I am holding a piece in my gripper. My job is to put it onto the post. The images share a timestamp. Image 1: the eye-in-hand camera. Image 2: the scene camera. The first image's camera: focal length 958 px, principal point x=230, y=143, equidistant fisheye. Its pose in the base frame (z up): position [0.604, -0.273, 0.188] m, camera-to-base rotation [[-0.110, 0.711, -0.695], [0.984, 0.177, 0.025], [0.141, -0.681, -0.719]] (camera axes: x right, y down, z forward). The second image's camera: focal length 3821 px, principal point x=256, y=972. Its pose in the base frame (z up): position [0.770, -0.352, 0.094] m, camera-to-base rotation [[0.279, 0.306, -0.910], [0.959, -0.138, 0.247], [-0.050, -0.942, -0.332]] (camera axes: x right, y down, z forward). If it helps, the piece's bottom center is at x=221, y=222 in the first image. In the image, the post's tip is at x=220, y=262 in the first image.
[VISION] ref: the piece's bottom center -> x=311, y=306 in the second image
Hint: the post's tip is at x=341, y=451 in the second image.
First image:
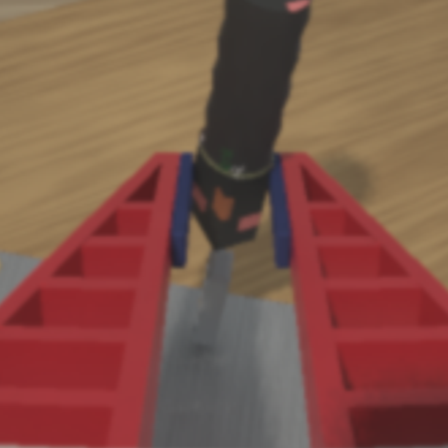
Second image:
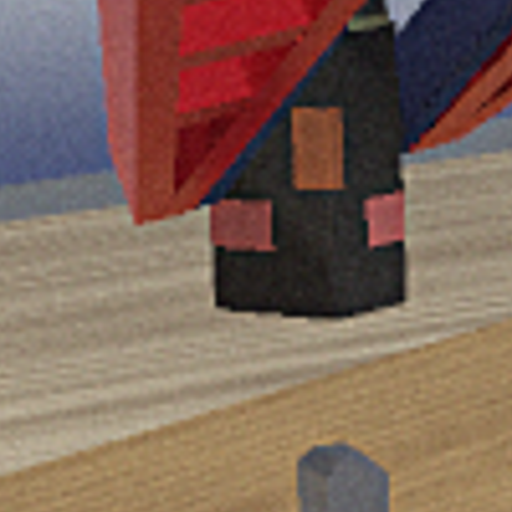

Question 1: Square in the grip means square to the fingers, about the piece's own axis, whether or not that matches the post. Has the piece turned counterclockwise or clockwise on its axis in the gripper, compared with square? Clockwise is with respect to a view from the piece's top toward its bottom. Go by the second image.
counterclockwise
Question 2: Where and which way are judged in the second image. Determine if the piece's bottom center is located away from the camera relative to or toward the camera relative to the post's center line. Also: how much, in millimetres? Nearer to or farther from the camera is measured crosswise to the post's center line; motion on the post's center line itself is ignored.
0.6 mm away
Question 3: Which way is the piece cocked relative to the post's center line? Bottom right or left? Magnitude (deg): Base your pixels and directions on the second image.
0°
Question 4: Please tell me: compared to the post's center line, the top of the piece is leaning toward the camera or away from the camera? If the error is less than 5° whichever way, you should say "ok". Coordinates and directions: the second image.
ok
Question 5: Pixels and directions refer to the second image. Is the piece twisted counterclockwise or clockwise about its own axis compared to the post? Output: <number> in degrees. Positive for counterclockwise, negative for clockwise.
+33
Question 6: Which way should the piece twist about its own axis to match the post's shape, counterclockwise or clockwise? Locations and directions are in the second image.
clockwise
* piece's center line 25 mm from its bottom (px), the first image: x=240, y=133
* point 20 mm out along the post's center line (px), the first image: x=235, y=199
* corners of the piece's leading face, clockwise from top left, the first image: x=186, y=204, x=227, y=192, x=256, y=239, x=214, y=253
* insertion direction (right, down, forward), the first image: [-0.14, 0.68, 0.72]
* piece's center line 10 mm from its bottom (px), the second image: x=305, y=176
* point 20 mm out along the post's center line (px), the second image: x=330, y=193
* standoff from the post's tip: 11.3 mm
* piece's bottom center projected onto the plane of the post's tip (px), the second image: x=317, y=450
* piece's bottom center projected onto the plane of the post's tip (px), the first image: x=213, y=256
